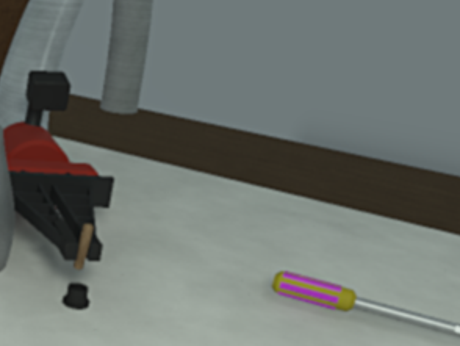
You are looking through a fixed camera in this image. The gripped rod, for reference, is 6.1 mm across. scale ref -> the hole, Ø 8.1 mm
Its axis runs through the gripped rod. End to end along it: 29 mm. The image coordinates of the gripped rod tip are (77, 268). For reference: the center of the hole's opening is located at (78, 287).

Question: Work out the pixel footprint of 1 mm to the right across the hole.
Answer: 1.7
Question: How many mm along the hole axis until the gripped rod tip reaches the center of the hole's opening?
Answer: 9.3 mm
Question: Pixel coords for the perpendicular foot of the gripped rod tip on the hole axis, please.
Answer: (80, 273)
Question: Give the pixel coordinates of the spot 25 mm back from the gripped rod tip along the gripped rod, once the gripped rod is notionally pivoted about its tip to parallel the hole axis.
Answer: (84, 230)
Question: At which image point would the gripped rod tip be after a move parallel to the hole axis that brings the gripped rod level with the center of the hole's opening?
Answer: (75, 282)
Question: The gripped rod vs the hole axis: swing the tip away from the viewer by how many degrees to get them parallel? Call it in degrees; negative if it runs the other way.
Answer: 2
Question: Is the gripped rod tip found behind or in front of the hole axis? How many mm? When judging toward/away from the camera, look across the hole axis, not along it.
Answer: Hard to tell from this view: somewhere between 1.0 mm in front and 9.0 mm behind. I'd look again from closer, or from another side.
